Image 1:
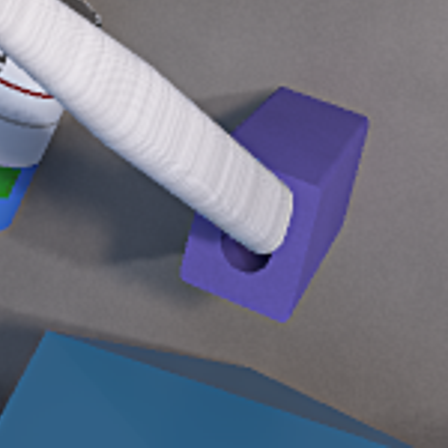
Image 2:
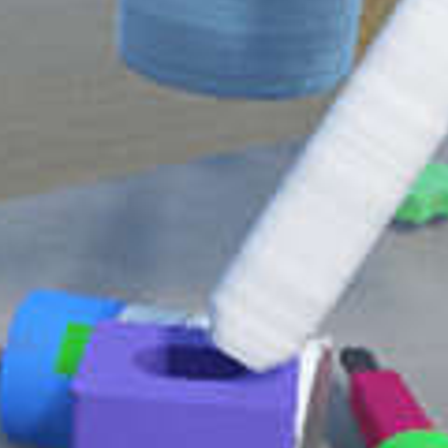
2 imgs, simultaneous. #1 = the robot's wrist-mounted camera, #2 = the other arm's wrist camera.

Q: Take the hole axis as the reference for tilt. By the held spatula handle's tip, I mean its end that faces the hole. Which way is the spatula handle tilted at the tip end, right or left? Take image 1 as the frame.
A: Right
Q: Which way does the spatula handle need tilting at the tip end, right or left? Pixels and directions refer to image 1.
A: Left
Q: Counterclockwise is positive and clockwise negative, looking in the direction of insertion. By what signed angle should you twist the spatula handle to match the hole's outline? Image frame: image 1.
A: -6°
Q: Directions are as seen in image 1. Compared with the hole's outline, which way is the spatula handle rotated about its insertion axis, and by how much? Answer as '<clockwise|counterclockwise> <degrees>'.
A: counterclockwise 6
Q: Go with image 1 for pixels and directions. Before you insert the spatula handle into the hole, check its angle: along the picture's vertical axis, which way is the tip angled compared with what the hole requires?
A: Down
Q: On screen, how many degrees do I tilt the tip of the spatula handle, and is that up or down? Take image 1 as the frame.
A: 32°, up
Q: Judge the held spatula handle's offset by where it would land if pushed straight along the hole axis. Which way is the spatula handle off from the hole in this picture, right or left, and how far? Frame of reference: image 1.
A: Right, 5.6 mm
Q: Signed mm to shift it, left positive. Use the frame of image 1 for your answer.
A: 5.6 mm
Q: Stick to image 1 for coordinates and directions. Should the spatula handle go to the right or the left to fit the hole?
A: It should go to the left.
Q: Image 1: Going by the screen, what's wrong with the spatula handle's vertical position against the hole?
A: It's high
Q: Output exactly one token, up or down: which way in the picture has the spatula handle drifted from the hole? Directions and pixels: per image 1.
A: up
